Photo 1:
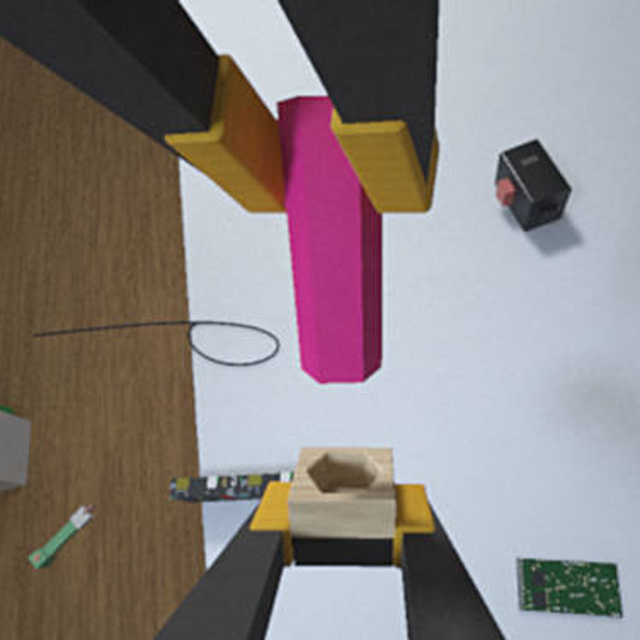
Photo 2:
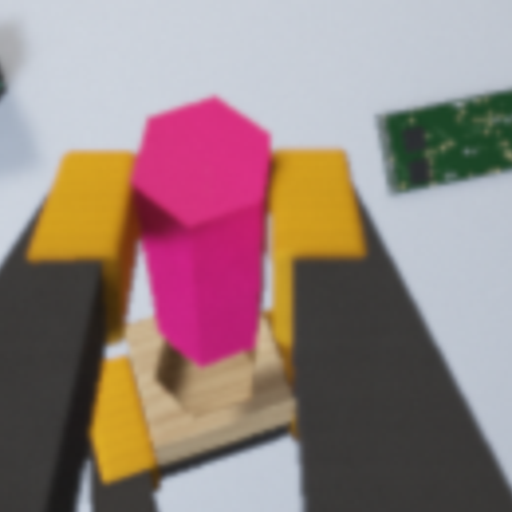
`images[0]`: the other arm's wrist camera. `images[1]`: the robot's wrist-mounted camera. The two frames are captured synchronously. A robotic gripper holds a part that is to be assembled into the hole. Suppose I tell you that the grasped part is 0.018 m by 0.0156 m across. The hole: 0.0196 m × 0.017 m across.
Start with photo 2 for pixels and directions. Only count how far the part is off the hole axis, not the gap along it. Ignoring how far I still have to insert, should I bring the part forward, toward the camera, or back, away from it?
I should bring it back.
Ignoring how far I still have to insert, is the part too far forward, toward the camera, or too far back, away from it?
It's too far forward.
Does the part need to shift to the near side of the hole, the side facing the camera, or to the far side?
far
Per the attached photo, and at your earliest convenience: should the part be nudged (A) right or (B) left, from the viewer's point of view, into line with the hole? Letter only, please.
B
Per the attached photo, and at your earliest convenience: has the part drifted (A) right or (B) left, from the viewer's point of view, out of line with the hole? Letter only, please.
A
